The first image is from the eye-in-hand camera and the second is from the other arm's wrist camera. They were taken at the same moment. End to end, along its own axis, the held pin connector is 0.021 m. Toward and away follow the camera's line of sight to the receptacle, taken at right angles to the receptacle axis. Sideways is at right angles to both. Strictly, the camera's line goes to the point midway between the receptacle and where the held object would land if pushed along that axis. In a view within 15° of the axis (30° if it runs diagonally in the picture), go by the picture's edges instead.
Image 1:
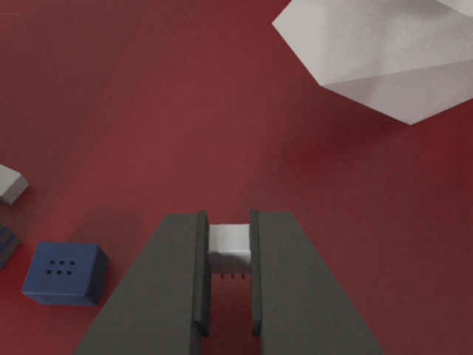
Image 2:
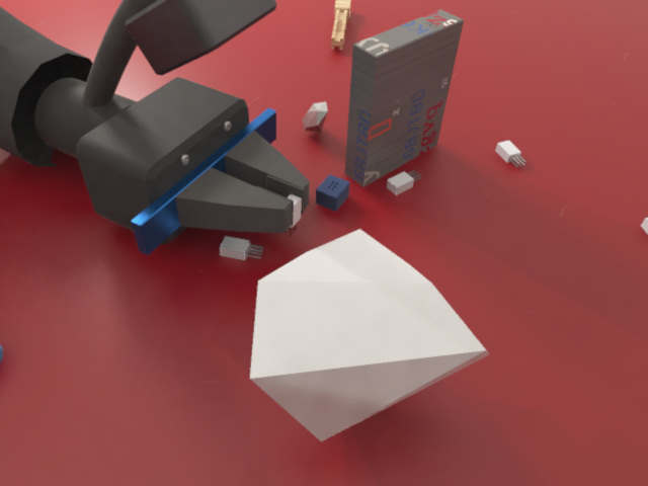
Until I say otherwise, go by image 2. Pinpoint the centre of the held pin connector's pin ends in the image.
(291, 232)
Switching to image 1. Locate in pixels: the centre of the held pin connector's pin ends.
(233, 272)
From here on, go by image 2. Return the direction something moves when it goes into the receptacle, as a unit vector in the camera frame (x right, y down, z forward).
[-0.03, 0.68, 0.73]
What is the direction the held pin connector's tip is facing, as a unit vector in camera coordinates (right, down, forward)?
[-0.06, 0.70, 0.71]
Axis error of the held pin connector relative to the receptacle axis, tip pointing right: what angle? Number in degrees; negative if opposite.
-2
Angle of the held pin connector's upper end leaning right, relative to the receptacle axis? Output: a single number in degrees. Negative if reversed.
2
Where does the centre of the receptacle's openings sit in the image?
(332, 185)
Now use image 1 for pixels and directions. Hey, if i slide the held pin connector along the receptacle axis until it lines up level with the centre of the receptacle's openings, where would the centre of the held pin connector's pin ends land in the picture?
(233, 272)
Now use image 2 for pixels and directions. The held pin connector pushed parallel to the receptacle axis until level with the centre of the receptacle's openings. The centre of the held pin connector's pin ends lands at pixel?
(291, 232)
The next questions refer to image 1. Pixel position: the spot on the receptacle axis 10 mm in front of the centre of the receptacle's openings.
(44, 252)
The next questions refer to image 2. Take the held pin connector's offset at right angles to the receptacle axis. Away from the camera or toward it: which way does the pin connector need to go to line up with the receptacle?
away
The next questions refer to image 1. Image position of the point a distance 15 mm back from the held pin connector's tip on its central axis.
(230, 249)
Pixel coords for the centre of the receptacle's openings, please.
(60, 267)
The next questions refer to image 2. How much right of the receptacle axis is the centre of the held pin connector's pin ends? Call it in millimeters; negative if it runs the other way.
-22
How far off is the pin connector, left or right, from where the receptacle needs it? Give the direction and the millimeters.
22 mm left
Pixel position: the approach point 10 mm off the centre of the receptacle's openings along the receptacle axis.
(333, 171)
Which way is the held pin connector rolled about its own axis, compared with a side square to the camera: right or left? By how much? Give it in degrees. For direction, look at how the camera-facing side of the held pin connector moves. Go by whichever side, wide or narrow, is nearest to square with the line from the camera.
Hard to tell from this view: somewhere between 45° left and 10° left. I'd look again from closer, or from another side.
